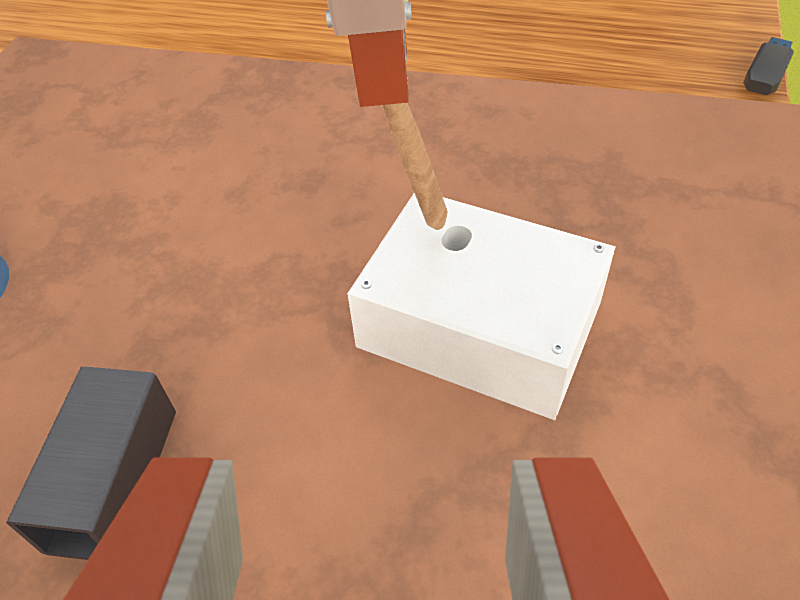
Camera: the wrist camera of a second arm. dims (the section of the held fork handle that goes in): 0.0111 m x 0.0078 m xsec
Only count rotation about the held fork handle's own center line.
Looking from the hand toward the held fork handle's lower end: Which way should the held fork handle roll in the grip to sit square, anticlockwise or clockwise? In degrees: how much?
23 degrees anticlockwise

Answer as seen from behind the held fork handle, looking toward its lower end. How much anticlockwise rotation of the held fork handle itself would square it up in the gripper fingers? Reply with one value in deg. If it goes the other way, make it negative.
+23
